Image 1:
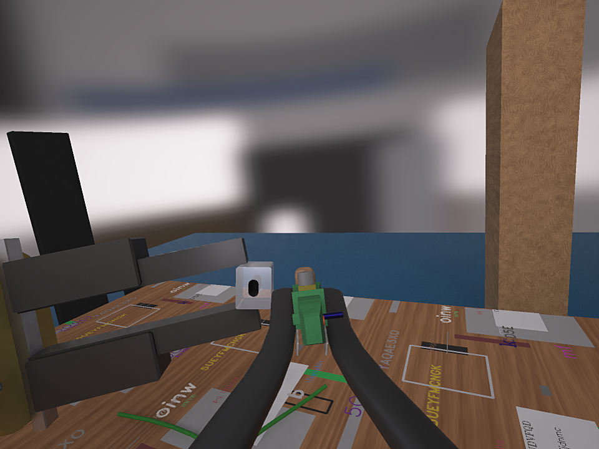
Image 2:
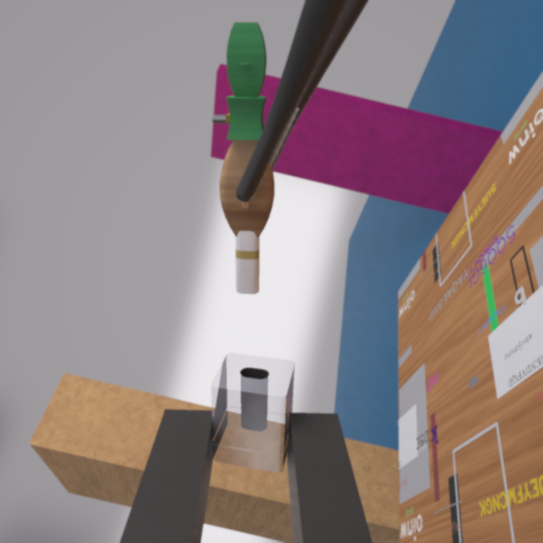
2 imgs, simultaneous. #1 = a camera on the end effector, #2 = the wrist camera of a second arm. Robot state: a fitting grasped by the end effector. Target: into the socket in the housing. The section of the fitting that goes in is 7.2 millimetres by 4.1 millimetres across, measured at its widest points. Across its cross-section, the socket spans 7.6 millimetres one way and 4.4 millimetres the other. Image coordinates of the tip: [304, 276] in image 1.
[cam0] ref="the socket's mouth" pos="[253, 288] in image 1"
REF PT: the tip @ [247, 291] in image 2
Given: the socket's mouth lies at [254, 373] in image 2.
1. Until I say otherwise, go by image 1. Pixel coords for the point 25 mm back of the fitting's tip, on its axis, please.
[305, 286]

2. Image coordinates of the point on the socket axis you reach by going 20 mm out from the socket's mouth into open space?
[248, 297]

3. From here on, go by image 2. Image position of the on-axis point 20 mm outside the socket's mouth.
[255, 306]

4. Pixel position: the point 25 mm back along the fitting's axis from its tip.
[247, 212]

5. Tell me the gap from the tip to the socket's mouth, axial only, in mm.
12.9

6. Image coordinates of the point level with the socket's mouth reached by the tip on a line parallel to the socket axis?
[247, 328]

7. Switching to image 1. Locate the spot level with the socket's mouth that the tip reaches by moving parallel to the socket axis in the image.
[302, 272]

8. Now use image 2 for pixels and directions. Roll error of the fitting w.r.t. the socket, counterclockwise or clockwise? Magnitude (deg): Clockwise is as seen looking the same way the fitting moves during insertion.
7° counterclockwise

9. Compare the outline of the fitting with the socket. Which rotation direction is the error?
Counterclockwise

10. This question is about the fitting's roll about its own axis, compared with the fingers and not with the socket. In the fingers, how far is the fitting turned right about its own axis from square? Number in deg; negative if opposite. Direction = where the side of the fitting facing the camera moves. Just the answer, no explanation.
7

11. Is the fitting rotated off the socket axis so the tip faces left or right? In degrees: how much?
0°

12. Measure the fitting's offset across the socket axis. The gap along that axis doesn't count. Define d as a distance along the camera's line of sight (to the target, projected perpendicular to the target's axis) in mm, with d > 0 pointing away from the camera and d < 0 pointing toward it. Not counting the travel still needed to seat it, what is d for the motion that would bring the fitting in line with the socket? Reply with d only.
-24.2

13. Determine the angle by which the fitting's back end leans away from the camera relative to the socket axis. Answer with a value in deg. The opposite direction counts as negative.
-1

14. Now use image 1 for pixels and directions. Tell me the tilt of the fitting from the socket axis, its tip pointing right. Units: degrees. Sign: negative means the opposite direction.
1

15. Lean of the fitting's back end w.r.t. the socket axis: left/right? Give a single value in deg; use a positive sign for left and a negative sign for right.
1

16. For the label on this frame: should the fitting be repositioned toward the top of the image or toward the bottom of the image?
Bottom
